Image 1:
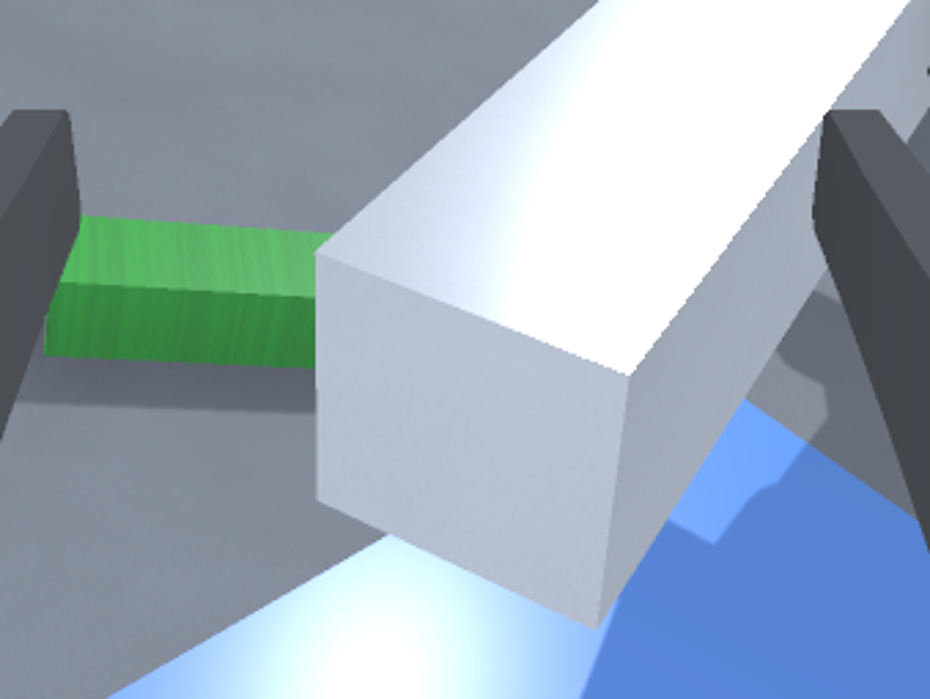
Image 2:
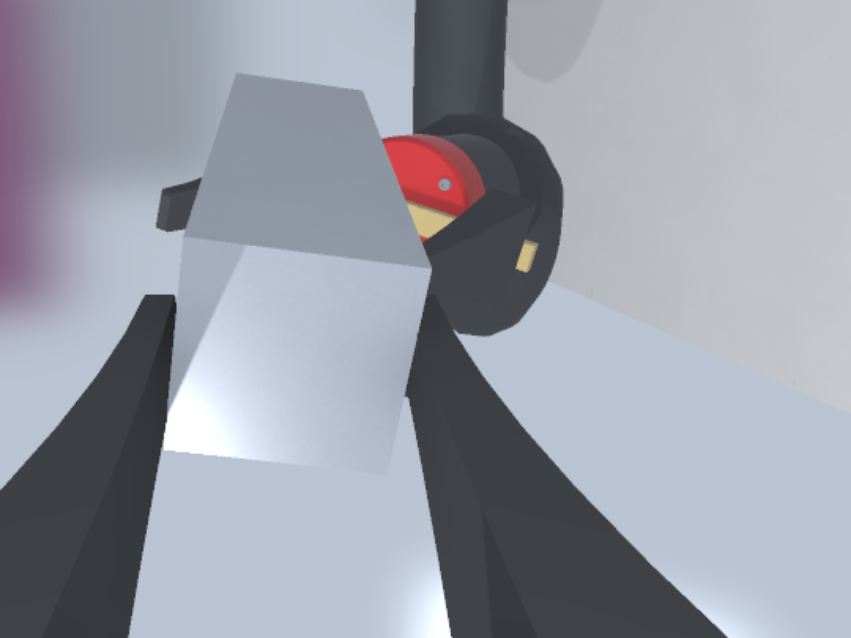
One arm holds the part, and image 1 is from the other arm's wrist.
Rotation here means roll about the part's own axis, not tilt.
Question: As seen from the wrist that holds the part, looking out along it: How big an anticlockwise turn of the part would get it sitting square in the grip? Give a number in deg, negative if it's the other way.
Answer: 8

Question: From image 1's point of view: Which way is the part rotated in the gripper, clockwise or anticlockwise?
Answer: anticlockwise

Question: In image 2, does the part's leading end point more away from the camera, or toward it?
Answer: away
